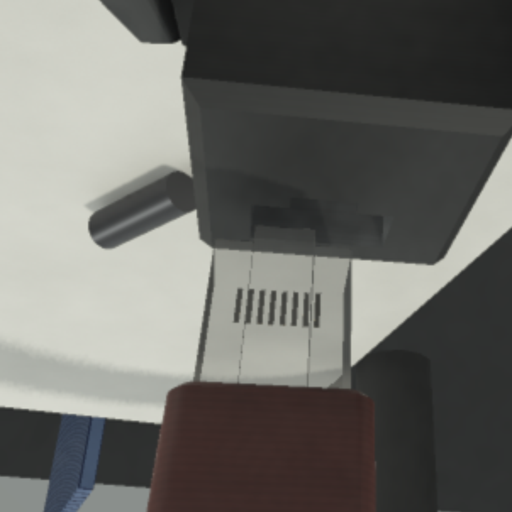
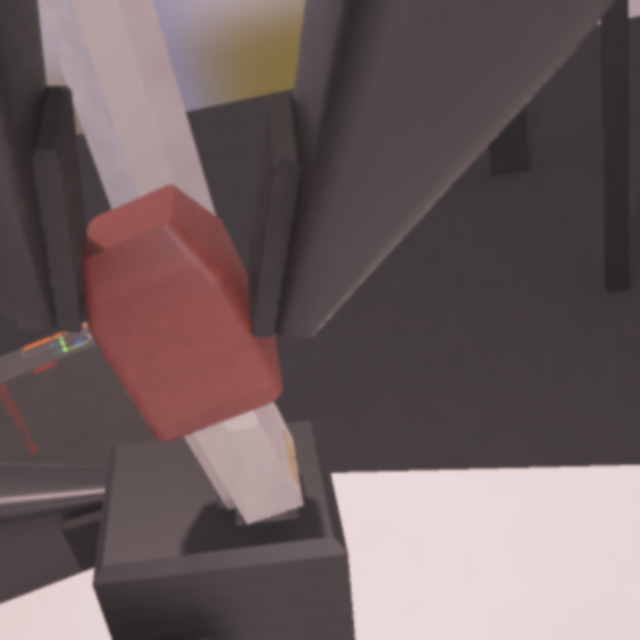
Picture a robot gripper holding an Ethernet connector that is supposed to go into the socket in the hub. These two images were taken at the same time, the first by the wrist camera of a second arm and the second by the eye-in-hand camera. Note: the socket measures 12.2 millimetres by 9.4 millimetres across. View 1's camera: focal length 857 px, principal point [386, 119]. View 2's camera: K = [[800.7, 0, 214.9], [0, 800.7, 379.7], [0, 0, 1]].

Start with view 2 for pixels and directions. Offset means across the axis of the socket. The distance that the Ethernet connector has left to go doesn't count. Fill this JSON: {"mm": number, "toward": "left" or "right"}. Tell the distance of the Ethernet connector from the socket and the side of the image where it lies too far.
{"mm": 1, "toward": "right"}
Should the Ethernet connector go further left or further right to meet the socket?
left
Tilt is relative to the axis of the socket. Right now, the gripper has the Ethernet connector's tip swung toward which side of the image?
Right
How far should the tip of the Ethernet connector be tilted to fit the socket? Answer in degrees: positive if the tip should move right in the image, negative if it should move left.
-15.6°
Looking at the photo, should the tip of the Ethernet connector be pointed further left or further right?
It should be pointed further left.
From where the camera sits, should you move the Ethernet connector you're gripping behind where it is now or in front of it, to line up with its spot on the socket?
Behind
